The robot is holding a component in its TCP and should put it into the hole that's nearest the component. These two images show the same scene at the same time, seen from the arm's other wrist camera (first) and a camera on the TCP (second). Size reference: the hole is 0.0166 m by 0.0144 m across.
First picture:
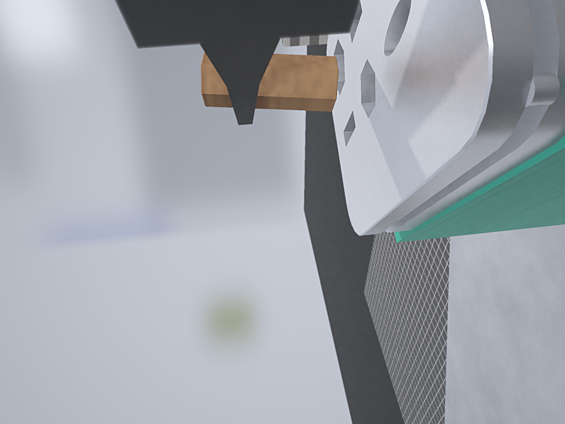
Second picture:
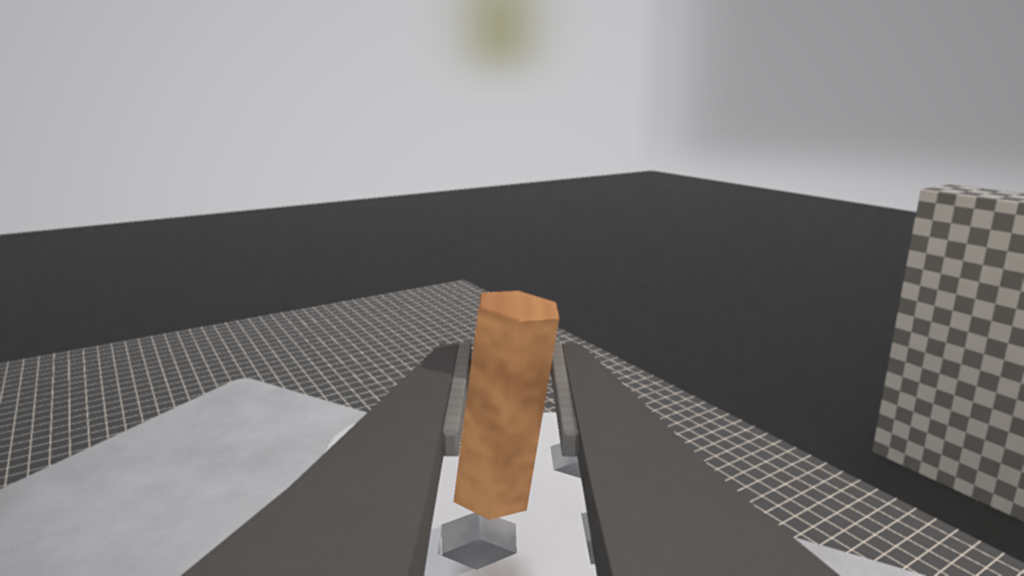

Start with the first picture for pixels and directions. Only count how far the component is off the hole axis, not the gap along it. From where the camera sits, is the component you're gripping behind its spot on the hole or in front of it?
Behind

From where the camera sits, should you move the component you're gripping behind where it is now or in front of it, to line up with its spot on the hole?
In front

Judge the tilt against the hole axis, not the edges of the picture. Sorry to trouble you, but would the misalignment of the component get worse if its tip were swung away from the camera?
No

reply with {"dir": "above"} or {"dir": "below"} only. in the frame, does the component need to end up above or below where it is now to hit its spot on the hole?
{"dir": "below"}

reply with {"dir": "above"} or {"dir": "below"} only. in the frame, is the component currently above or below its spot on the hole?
{"dir": "above"}

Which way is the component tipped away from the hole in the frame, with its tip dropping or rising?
dropping

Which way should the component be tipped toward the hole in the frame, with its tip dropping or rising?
rising
